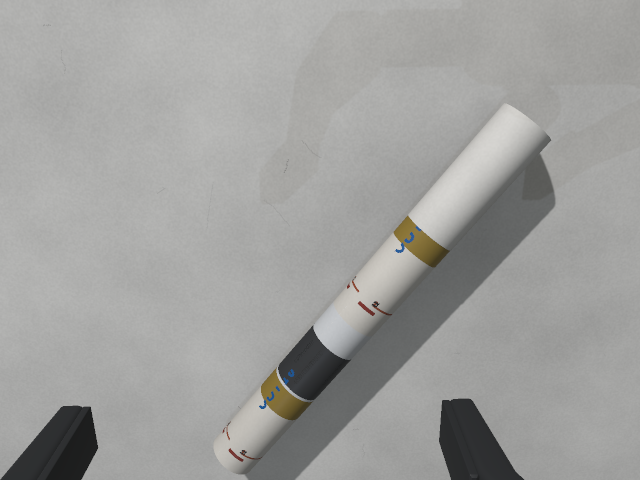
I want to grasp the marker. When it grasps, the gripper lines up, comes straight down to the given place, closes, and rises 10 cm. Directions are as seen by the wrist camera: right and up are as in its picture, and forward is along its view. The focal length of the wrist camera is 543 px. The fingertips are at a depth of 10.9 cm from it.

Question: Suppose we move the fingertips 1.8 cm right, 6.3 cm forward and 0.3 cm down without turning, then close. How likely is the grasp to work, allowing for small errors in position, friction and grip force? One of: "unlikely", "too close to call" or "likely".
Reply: too close to call
